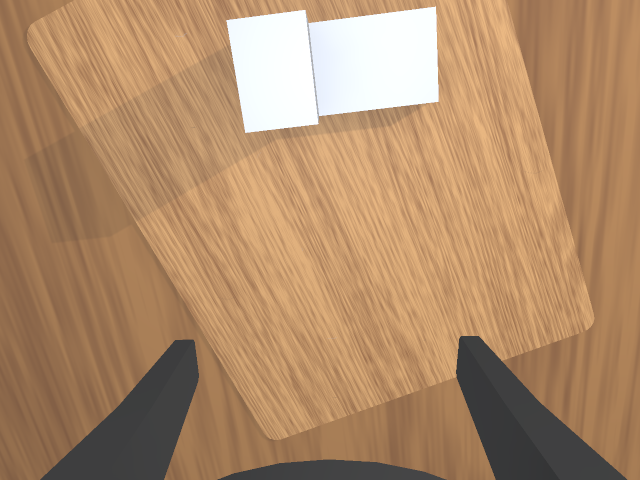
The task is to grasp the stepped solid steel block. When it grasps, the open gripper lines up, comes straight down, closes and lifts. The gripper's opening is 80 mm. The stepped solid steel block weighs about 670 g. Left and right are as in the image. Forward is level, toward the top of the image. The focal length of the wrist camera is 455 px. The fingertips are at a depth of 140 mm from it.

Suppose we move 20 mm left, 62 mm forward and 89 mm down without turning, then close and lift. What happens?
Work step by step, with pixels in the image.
Open fingertips: (190, 123) and (369, 120)
Their height above the table: 24 mm
Way in: clear.
The fingers overlap it by 29 mm from their tips.
Width at the pads: 28 mm
Once gripped, the pads press on it head-on.
Weight: about 670 g
Center of mass: (310, 71), 23 mm horizontally from the middle of where it's gripped
The pads can hold that.
Answer: It's held firmly, and lifts cleanly.

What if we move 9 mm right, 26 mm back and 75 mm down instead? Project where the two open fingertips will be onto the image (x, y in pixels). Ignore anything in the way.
(260, 314) and (426, 312)
